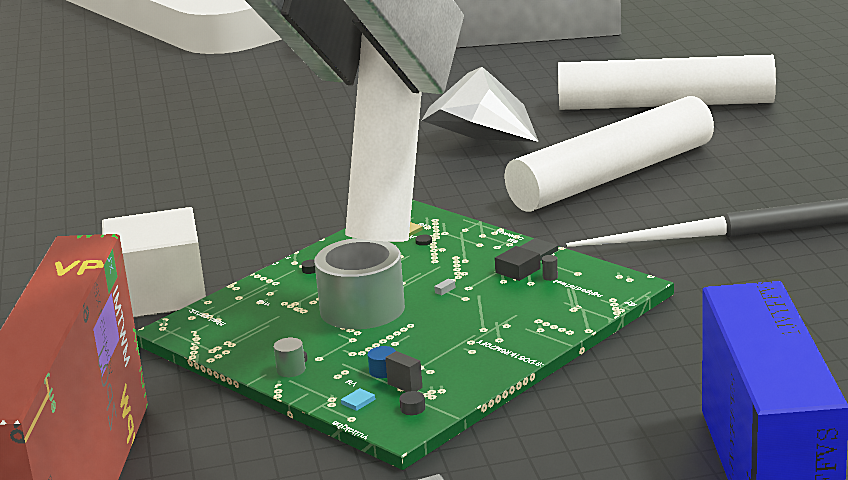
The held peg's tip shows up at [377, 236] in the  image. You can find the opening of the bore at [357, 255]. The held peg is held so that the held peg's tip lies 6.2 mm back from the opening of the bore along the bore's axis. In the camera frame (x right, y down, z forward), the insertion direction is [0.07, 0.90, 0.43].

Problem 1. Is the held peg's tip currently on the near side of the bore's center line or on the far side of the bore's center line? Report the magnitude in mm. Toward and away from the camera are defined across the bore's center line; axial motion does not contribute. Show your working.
Leading end at [377, 236], bore at [357, 255]
Gap along the axis ≈ 6.2 mm
Pushed straight in, it lands at [379, 258]
Its miss has a component of 5.1 px to the near side
Scale that way ≈ 1.69 px/mm
Offset = 5.1 / 1.69 = 3.0 mm
Answer: 3.0 mm to the near side
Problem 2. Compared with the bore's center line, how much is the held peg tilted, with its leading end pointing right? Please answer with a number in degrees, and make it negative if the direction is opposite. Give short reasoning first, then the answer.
Leading end at [377, 236]
30 mm back along its center line: [387, 119]
If it were straight, that would be at [367, 127]
The difference has a component of 21.0 px right
At about 4.01 px/mm, that's 21.0 / 4.01 = 5.2 mm
Its top leans asin(5.2 / 30) = 10° that way, so its leading end points left
Answer: -10
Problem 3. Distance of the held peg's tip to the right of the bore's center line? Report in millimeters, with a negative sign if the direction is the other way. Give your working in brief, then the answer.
Leading end at [377, 236], bore at [357, 255]
Gap along the axis ≈ 6.2 mm
Pushed straight in, it lands at [379, 258]
Its miss has a component of 21.3 px right
Scale that way ≈ 3.9 px/mm
Offset = 21.3 / 3.9 = 5.5 mm
Answer: +5.5
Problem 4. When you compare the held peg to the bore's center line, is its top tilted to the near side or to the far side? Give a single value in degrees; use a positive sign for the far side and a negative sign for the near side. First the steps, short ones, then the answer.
If it were straight, the held peg would be seen about 65° from end-on
It's seen about 83° from end-on
Its top leans 83 - 65 = 18° to the far side, so its leading end points to the near side
Answer: +18
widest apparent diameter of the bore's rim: 64 px
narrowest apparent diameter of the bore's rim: 28 px
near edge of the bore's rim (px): [358, 269]
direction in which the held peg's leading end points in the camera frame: [-0.09, 0.99, 0.12]
